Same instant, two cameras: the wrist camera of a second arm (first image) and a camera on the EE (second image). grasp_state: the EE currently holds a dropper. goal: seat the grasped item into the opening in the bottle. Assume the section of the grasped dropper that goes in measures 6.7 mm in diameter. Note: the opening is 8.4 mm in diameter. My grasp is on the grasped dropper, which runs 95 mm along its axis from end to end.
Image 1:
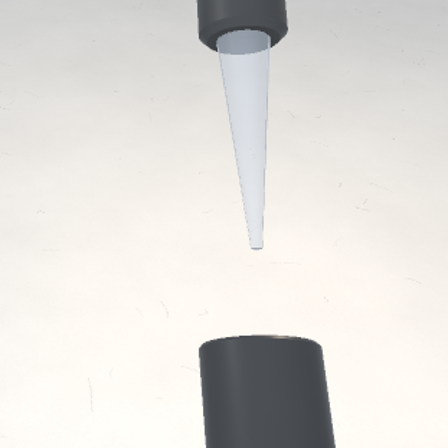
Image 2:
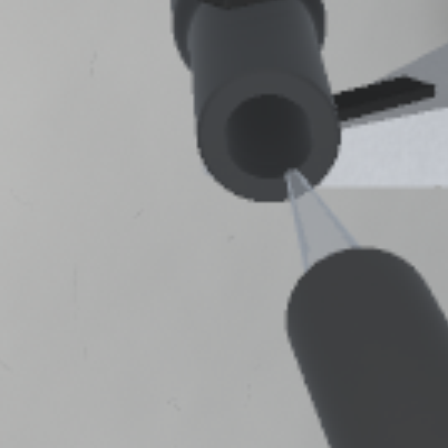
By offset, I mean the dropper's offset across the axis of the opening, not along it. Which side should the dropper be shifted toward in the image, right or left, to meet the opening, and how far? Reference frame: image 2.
Left, 1.6 mm
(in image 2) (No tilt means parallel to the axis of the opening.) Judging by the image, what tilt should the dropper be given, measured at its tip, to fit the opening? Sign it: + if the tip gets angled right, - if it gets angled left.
6°
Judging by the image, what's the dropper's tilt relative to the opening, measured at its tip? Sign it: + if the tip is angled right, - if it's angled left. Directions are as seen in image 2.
-6°
